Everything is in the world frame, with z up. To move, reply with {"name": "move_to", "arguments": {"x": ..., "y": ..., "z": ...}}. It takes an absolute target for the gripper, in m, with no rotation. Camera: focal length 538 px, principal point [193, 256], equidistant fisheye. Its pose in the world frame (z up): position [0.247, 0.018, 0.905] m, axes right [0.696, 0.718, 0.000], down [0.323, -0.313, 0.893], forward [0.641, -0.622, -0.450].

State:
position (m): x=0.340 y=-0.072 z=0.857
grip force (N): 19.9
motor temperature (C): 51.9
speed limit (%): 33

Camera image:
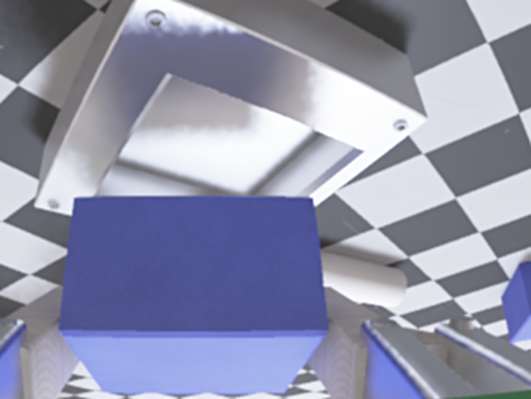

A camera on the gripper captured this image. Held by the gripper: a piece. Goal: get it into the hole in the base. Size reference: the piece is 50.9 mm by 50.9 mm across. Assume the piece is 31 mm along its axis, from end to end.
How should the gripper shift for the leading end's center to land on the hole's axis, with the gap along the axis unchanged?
{"name": "move_to", "arguments": {"x": 0.348, "y": -0.070, "z": 0.857}}

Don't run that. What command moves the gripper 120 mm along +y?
{"name": "move_to", "arguments": {"x": 0.340, "y": 0.048, "z": 0.857}}
